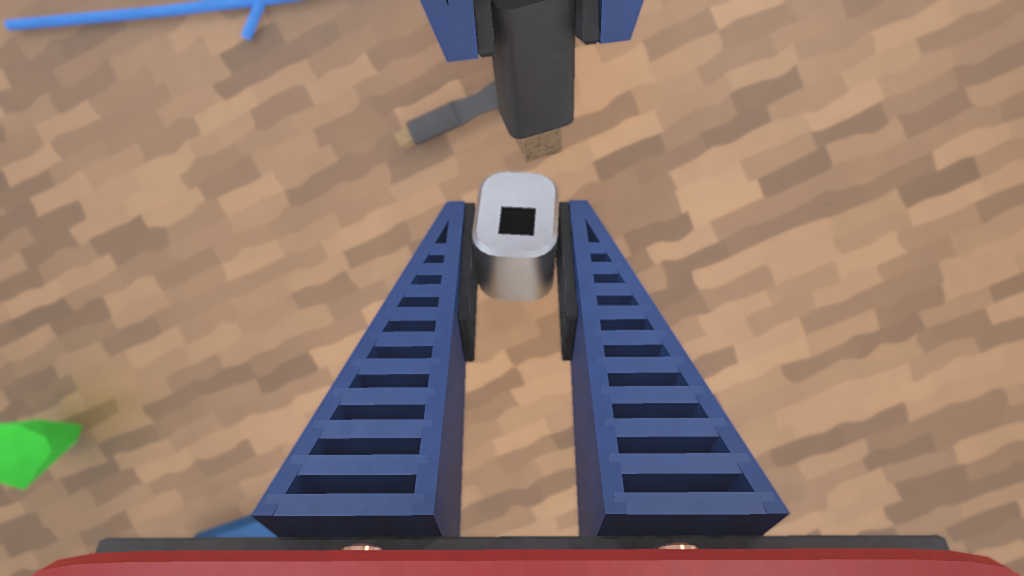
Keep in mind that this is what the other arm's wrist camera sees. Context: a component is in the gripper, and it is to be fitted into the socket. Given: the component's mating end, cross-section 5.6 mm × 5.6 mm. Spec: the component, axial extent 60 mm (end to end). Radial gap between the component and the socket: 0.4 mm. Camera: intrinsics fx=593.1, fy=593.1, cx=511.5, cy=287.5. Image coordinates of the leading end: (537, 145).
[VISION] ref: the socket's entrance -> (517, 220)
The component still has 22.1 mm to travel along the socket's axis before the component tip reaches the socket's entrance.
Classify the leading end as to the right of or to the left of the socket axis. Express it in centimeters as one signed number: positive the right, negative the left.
0.33
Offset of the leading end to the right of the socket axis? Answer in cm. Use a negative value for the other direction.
0.33
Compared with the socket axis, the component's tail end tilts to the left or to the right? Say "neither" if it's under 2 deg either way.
left
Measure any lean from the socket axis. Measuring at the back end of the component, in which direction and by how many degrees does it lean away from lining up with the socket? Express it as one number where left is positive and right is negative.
+3.4°
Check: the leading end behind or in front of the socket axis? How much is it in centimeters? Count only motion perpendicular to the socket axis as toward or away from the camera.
in front, 0.33 cm
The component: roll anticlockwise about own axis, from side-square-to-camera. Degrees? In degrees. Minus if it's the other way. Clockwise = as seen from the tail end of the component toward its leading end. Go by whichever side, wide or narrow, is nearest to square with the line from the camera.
17.1
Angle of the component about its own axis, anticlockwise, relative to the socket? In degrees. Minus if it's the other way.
22.7
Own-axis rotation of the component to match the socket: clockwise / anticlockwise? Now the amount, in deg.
clockwise, 22.7 deg
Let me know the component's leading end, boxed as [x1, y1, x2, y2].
[514, 128, 561, 163]
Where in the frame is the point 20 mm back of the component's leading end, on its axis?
(530, 26)
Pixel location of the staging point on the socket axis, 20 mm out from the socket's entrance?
(516, 140)
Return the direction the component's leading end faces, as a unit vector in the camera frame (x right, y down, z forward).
[0.08, 0.52, 0.85]
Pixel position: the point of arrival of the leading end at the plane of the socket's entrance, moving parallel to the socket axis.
(535, 235)
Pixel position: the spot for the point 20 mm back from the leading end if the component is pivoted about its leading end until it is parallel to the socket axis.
(540, 24)
